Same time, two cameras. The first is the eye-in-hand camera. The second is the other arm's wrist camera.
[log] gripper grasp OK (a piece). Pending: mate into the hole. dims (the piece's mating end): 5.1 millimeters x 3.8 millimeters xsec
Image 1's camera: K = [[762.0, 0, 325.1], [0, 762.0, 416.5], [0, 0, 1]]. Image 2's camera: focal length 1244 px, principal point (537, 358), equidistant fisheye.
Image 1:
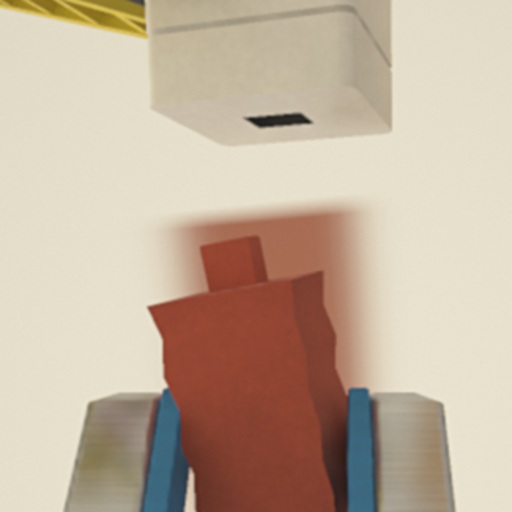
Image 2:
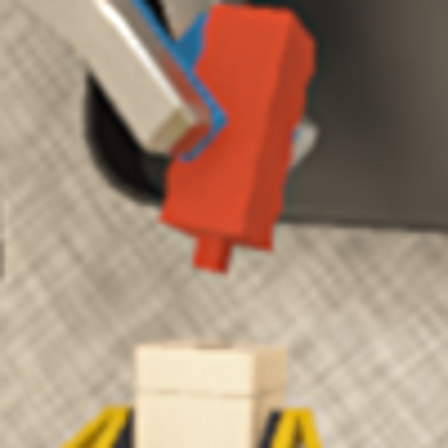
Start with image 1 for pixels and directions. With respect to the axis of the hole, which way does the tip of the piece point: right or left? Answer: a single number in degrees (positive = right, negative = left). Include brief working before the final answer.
Tip at (229, 240)
20 mm back along its center line: (269, 431)
If it were straight, that would be at (235, 437)
The difference has a component of 34.2 px right
At about 9.61 px/mm, that's 34.2 / 9.61 = 3.6 mm
Its tail end leans asin(3.6 / 20) = 10° that way, so its tip points left
Answer: -10

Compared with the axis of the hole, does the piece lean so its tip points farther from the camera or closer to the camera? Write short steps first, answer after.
If it were straight, the piece would be seen about 84° from end-on
It's seen about 88° from end-on
Its tail end leans 88 - 84 = 4° farther from the camera, so its tip points closer to the camera
Answer: Closer

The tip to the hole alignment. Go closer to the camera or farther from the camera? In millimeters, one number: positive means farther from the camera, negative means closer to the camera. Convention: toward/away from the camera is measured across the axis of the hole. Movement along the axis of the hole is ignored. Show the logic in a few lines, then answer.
Image 1: tip at (229, 240), hole at (279, 120)
Image 2: tip at (209, 270), hole at (214, 345)
Let g be the gap along the axis, d the offset away from image 1's camera, and s the offset to the right in image 1
s ≈ -5.1 mm
In image 1 it looks 11.2 mm out along the axis: 0.97 g + 0.24 d + 0.01 s = 11.2
In image 2 it looks -1.0 mm across the axis (right is positive): 0.78 d + 0.63 s = -1.0
Solving: g = 10.9 mm, d = 2.8 mm
Answer: -2.8

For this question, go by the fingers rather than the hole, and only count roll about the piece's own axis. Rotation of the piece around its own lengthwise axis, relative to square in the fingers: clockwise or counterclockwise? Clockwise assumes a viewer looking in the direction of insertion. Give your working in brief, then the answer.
Across its tip, its midline runs from (206, 245) to (253, 235)
Square in the fingers, that would run from (204, 245) to (254, 235)
So it's rolled about 14° counterclockwise
Answer: Counterclockwise
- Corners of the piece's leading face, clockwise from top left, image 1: (198, 246), (246, 236), (259, 235), (213, 244)
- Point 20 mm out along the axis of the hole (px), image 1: (283, 332)
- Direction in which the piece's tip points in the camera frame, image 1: [-0.19, -0.96, -0.21]
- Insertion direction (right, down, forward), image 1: [-0.01, -0.99, -0.13]
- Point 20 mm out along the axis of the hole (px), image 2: (220, 206)
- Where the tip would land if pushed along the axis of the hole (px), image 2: (206, 348)
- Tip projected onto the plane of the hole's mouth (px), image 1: (226, 127)

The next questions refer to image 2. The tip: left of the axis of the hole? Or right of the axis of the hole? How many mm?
Left, 1.1 mm
